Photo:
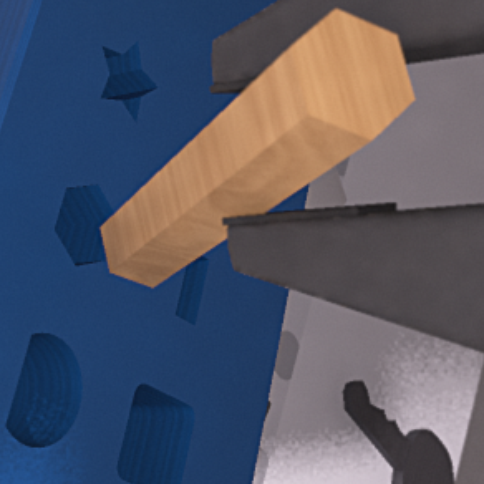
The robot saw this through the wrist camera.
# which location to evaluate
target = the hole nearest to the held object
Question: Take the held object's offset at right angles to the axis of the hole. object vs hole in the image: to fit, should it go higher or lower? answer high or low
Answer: high
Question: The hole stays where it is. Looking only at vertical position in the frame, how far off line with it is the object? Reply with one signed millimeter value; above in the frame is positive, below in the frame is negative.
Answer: -3.1 mm
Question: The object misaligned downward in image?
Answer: Yes
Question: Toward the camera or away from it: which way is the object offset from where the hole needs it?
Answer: Toward
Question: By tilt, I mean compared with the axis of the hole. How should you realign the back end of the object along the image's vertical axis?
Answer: Tilt it down
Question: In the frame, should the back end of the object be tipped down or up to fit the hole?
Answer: down
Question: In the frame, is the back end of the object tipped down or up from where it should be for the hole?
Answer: up
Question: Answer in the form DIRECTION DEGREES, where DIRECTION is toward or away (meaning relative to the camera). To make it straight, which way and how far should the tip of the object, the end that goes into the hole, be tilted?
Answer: toward 29.1
